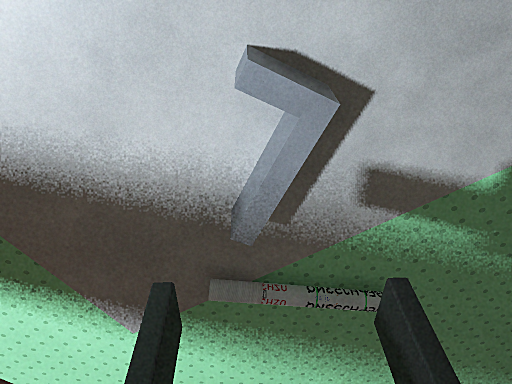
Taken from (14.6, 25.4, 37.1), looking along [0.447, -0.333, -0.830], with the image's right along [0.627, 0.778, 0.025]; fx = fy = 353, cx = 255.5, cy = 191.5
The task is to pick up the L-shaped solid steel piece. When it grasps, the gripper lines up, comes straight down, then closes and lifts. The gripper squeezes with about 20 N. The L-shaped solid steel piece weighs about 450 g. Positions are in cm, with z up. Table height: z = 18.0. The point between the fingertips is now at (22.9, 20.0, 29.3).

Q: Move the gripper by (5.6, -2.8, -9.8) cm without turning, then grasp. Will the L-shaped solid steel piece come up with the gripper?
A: No.
